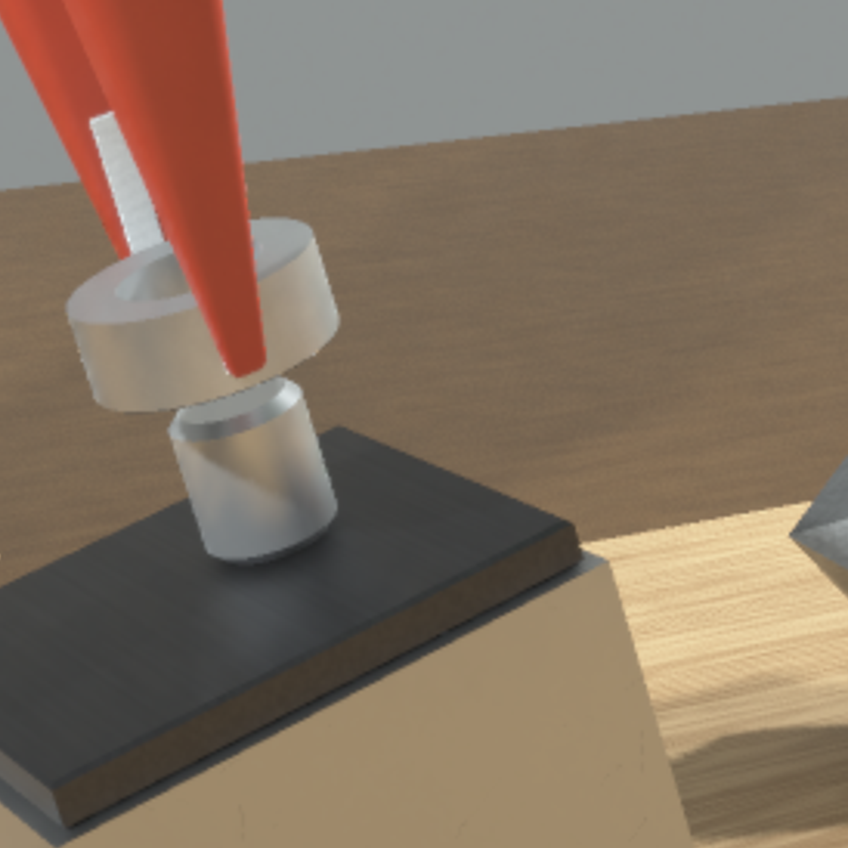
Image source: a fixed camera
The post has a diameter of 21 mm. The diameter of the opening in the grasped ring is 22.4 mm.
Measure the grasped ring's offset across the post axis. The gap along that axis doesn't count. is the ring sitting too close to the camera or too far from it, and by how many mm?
too close to the camera, 15.5 mm
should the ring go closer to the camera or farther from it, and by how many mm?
farther from the camera, 15.5 mm
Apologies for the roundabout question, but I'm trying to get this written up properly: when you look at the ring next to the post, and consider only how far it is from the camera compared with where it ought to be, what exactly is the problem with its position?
It's too close to the camera
